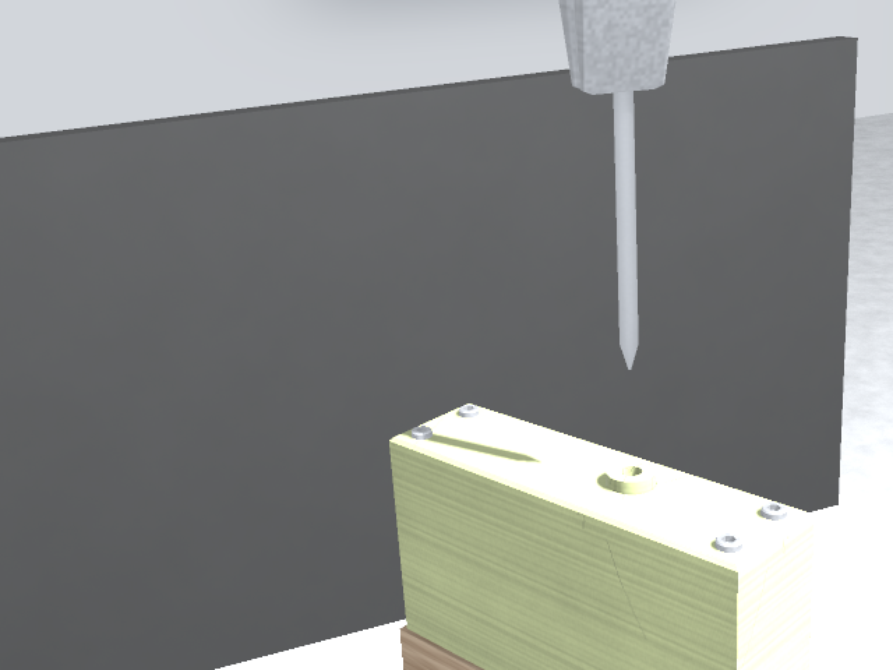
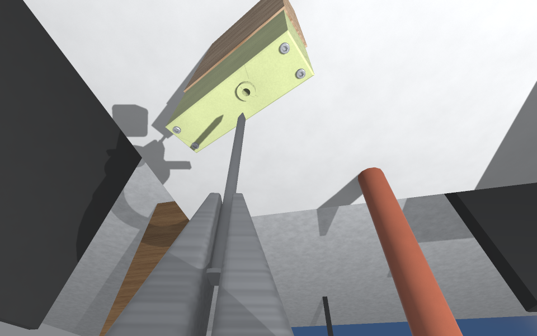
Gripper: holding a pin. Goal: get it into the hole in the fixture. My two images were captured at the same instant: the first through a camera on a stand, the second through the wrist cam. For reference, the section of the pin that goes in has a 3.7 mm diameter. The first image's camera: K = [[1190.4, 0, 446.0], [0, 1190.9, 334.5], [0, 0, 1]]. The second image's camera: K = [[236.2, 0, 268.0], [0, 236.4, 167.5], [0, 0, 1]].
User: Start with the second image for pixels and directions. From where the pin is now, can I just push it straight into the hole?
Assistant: Yes. It's lined up and straight, so push it straight in.

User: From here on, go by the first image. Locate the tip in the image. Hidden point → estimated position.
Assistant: (629, 369)

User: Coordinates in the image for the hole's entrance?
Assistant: (631, 471)

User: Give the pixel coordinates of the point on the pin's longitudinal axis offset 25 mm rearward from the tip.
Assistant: (626, 248)

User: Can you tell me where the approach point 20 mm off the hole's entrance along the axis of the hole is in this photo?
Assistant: (629, 380)

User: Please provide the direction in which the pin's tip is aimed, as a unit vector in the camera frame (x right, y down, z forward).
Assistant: [0.07, 0.94, 0.34]

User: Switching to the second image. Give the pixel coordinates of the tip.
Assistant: (242, 112)

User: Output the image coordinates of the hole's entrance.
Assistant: (246, 92)

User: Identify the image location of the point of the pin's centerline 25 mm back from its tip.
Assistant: (237, 144)

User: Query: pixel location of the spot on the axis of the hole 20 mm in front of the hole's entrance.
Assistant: (243, 110)

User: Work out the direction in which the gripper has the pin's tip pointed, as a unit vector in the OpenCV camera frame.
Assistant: [0.00, -0.69, 0.73]

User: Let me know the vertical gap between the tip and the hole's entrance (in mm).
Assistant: 22.4 mm

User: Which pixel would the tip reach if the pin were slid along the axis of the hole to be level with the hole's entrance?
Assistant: (246, 92)

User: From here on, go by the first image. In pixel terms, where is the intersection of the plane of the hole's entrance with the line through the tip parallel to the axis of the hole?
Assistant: (631, 471)
